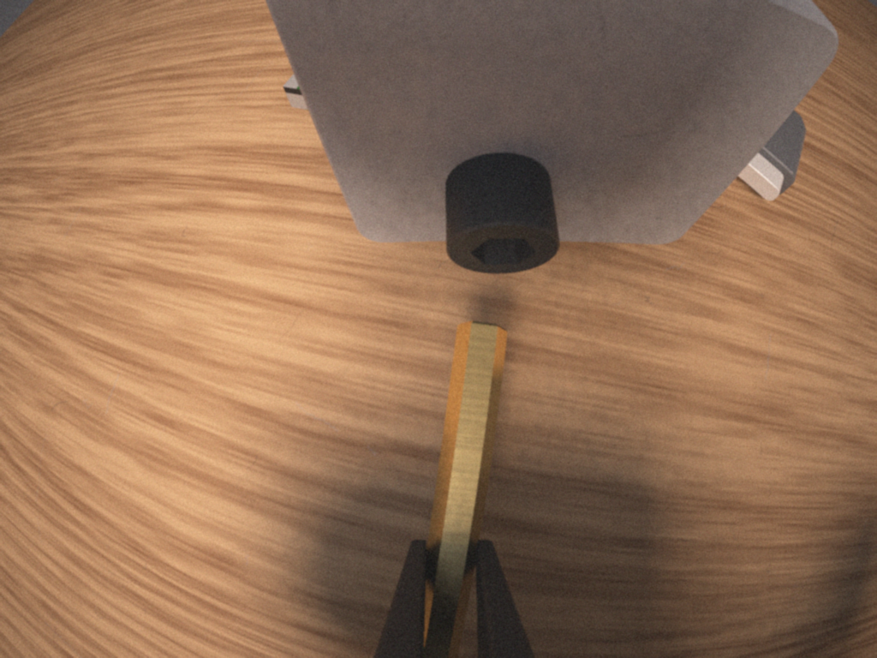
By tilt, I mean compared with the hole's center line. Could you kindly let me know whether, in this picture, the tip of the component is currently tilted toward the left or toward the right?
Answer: The tip is tilted toward the right.
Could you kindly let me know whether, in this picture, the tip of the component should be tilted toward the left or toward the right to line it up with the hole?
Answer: The tip should be tilted toward the left.
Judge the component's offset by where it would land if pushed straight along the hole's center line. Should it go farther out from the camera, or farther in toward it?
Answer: Farther in toward the camera, 16.6 mm.
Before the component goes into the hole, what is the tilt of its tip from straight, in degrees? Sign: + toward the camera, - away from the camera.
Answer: +5°
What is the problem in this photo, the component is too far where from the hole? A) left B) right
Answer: A
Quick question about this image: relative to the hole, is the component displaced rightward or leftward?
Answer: It's displaced leftward.
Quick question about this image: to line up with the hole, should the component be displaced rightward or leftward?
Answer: It should be displaced rightward.
